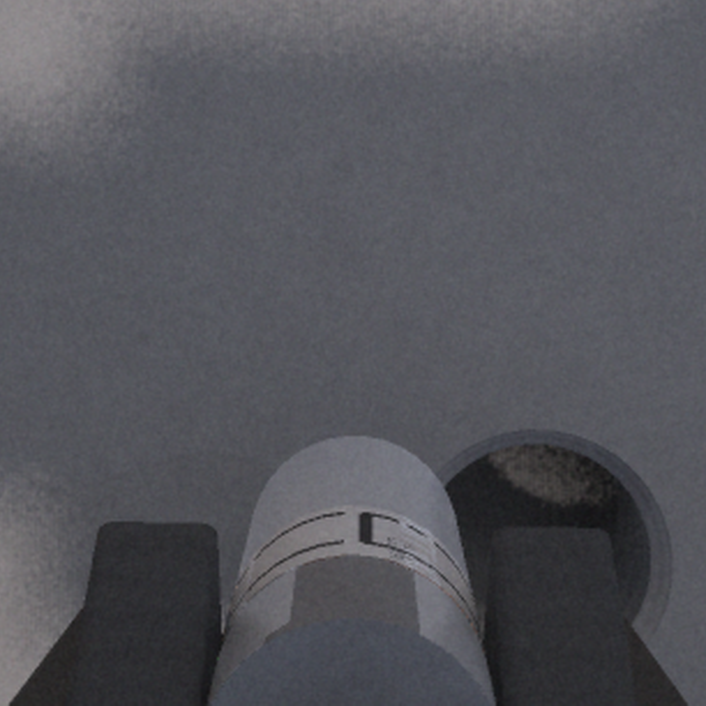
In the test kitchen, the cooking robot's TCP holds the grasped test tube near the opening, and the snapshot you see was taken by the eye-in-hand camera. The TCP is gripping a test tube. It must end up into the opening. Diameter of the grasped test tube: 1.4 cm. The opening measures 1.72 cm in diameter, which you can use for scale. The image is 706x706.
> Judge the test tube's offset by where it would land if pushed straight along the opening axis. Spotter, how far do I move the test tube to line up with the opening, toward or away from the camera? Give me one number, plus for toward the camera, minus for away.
-6.7 mm

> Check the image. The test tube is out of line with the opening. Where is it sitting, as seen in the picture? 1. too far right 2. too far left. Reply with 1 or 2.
2

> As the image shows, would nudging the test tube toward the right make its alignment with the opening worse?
No
